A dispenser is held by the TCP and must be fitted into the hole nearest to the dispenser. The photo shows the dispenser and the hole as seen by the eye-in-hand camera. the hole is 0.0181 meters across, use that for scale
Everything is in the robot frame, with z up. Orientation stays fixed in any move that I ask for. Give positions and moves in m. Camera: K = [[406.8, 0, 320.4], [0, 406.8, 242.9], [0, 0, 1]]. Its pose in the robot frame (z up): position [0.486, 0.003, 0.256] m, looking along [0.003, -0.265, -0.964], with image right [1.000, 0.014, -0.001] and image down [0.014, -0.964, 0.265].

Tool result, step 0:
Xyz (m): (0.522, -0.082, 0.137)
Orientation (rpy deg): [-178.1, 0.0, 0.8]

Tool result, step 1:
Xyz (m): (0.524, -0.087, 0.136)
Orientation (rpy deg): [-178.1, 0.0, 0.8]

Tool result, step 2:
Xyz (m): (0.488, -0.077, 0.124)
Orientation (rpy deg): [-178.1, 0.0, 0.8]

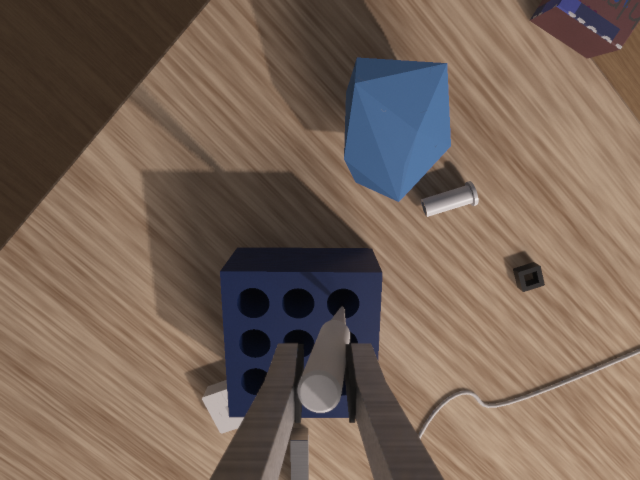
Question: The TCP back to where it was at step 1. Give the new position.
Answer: (0.524, -0.087, 0.136)
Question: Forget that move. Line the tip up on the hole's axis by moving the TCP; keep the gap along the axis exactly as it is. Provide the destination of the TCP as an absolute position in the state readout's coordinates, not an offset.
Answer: (0.489, -0.076, 0.124)
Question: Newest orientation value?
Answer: [-178.1, 0.0, 0.8]
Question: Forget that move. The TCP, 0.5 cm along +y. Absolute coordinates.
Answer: (0.488, -0.072, 0.124)
